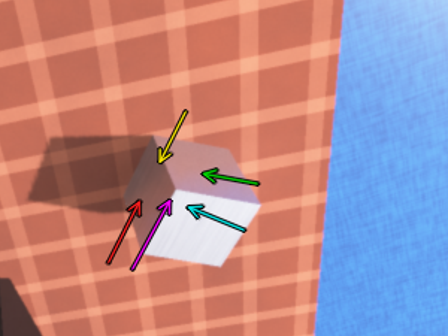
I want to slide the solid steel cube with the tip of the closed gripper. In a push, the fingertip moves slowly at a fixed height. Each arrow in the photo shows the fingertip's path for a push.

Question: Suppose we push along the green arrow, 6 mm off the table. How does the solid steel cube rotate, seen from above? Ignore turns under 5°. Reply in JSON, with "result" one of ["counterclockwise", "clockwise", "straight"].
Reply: {"result": "counterclockwise"}
